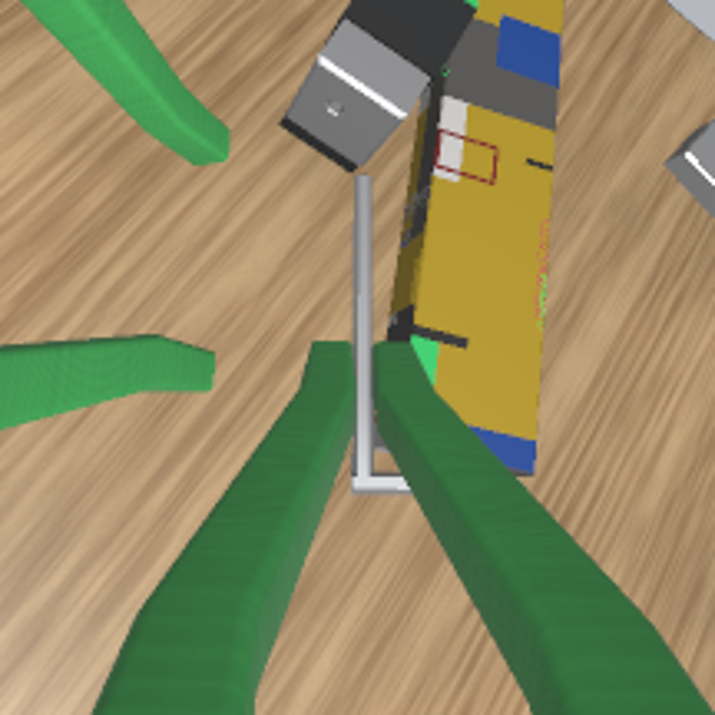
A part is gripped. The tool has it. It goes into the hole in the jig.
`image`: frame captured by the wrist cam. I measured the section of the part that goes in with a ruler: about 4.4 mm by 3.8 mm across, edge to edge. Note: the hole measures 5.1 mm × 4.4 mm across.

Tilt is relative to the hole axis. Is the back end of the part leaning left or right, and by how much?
Right, 29°
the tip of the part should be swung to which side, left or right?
right
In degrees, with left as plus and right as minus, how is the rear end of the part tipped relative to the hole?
-29°
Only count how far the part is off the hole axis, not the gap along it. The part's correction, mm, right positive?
-14.2 mm
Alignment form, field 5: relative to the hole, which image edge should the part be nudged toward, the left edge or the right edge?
Left edge
